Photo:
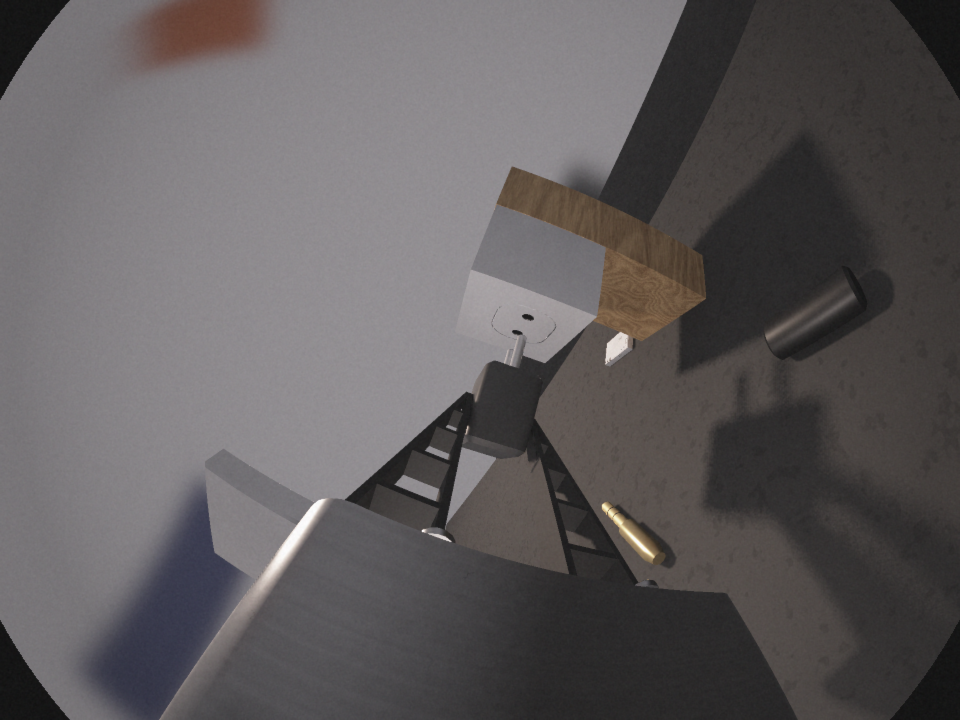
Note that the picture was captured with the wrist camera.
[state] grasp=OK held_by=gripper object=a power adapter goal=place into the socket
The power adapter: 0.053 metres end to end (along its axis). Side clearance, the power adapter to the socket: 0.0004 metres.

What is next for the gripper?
It's lined up and straight, so guide it straight in.
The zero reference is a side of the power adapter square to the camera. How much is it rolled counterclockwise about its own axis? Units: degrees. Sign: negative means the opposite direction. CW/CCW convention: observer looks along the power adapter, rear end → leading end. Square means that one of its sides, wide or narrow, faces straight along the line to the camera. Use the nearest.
-9.4
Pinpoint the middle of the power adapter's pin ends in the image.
[517, 343]
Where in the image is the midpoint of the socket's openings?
[522, 325]
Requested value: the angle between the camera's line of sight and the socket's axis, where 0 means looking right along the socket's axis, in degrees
62.4
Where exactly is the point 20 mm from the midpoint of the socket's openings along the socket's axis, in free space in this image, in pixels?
[512, 362]
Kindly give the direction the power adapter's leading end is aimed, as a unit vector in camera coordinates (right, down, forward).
[0.28, -0.90, 0.34]
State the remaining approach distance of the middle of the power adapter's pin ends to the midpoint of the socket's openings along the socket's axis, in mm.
10 mm
